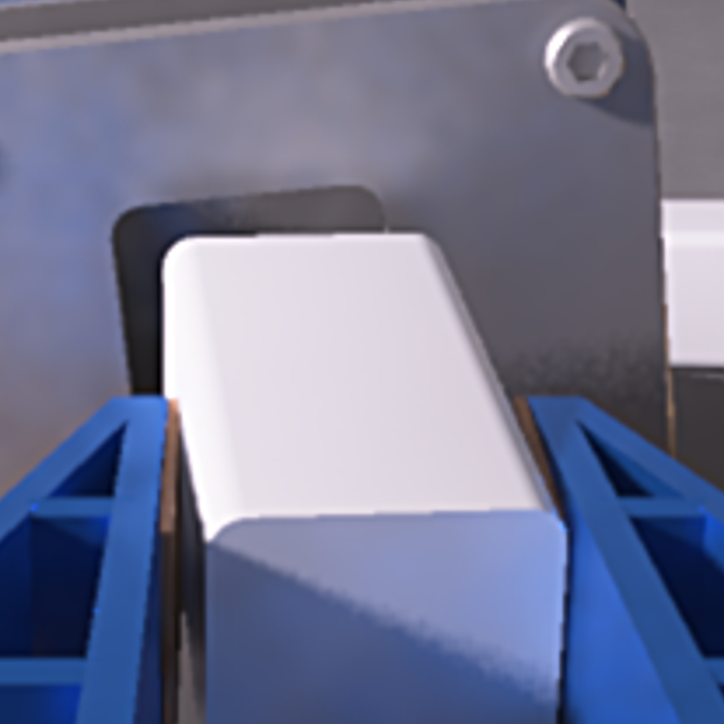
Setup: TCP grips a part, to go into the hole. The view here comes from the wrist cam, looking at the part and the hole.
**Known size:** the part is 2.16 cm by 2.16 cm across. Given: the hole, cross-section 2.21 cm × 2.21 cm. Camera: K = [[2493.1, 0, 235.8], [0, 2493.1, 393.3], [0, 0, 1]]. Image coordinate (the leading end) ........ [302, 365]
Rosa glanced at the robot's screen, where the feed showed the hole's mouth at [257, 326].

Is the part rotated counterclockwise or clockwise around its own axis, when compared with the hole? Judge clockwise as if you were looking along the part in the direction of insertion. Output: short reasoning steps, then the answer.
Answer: Across its leading end, its midline runs from [166, 368] to [438, 361]
Matched to the hole, that would run from [166, 382] to [438, 348]
So it's rolled about 6° clockwise
Final answer: Clockwise

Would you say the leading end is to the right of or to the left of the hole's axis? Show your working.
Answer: Leading end at [302, 365], hole at [257, 326]
Gap along the axis ≈ 7.4 mm
Pushed straight in, it lands at [300, 337]
Its miss has a component of 42.3 px right
Scale that way ≈ 12.28 px/mm
Offset = 42.3 / 12.28 = 3.4 mm
Final answer: Right

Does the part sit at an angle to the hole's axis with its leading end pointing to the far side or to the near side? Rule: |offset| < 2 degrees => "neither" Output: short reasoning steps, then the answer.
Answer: Leading end at [302, 365]
30 mm back along its center line: [347, 534]
If it were straight, that would be at [313, 500]
The difference has a component of 36.4 px to the far side
At about 13.84 px/mm, that's 36.4 / 13.84 = 2.6 mm
Its back end leans asin(2.6 / 30) = 5° that way, so its leading end points to the near side
Final answer: Near side

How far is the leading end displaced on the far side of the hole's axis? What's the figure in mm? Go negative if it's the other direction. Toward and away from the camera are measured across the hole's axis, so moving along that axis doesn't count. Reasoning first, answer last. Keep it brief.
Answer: Leading end at [302, 365], hole at [257, 326]
Gap along the axis ≈ 7.4 mm
Pushed straight in, it lands at [300, 337]
Its miss has a component of 13.3 px to the far side
Scale that way ≈ 11.75 px/mm
Offset = 13.3 / 11.75 = 1.1 mm
Final answer: +1.1

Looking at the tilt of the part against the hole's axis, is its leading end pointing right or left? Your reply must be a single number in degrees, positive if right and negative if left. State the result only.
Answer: -4

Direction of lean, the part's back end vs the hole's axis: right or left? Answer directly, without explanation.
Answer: Right

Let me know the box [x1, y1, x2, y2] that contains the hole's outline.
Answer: [106, 181, 404, 466]

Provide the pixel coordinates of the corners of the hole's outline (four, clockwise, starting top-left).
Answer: [106, 209], [381, 181], [404, 440], [139, 466]

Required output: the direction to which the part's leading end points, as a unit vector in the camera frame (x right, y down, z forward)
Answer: [-0.08, -0.39, 0.92]

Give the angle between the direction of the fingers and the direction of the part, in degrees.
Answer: 5
